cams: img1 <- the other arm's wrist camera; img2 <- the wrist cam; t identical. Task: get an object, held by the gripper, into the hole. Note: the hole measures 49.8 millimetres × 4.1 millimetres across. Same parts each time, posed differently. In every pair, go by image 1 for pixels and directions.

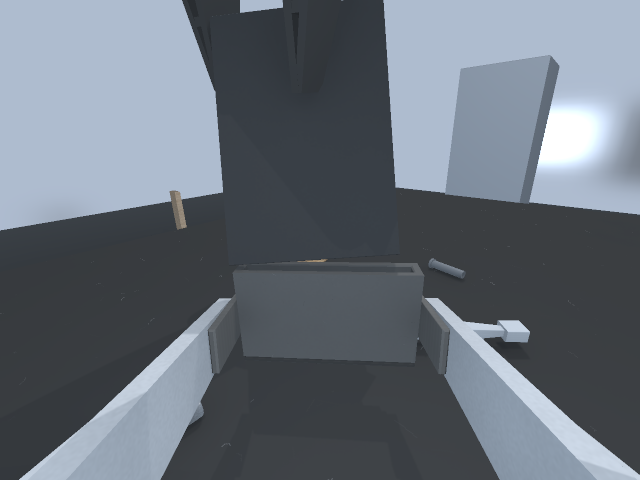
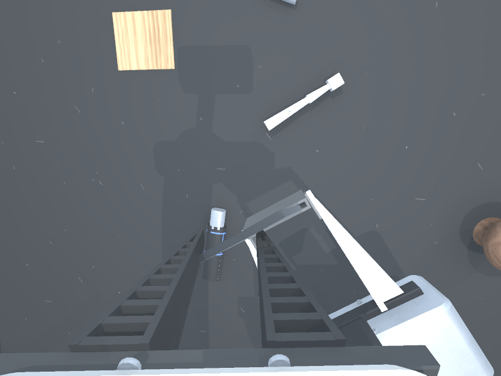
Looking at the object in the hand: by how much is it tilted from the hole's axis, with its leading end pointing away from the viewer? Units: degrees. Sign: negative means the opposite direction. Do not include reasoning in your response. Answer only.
-18

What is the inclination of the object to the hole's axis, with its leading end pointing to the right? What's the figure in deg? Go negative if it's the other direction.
3

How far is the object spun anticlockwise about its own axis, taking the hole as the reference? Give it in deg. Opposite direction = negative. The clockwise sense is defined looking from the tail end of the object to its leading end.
2
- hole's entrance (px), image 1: (326, 267)
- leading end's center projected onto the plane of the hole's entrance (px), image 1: (313, 267)

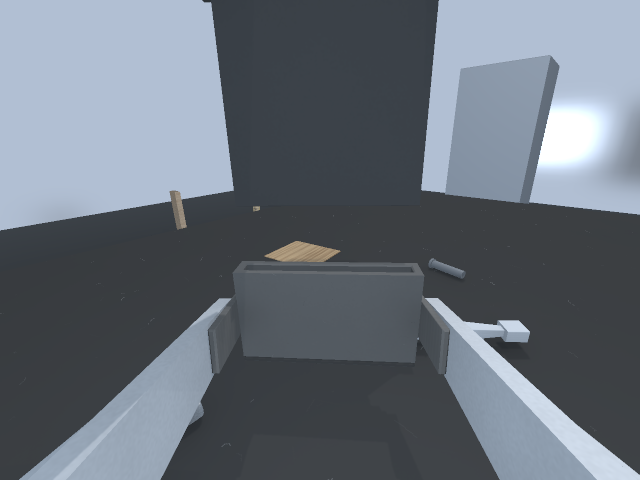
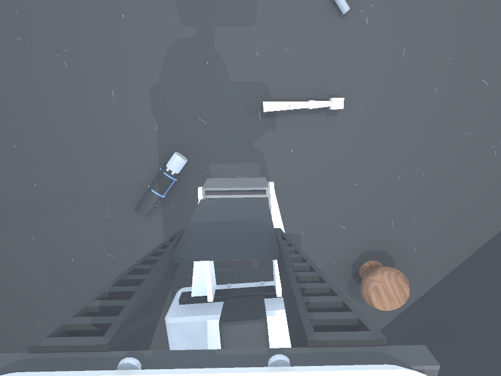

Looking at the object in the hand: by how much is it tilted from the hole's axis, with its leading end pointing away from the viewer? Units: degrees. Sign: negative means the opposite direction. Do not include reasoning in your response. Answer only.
0

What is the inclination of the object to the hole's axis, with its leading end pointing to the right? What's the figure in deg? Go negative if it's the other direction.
0

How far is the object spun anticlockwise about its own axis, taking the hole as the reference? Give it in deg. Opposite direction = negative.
0
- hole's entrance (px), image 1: (326, 267)
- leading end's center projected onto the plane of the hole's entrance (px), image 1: (326, 267)

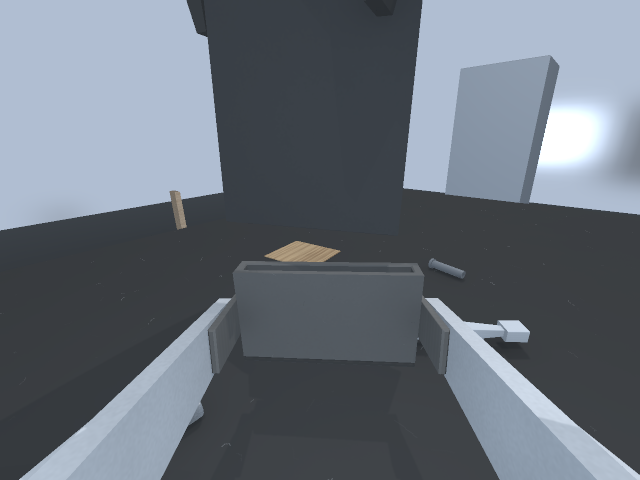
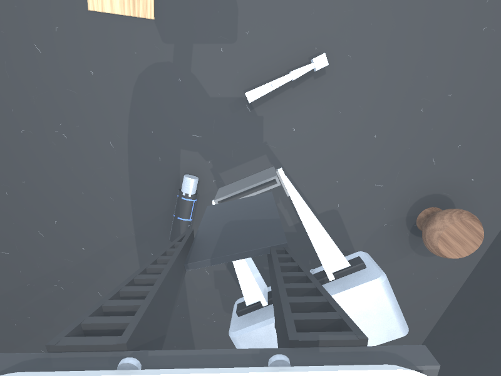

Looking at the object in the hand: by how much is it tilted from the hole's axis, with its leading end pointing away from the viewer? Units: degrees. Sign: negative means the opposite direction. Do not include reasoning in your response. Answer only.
0

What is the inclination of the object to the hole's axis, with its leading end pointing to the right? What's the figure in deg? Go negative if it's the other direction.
-2

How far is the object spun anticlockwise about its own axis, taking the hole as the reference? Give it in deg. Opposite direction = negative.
-10
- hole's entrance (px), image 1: (326, 267)
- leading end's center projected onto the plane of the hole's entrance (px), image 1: (309, 267)
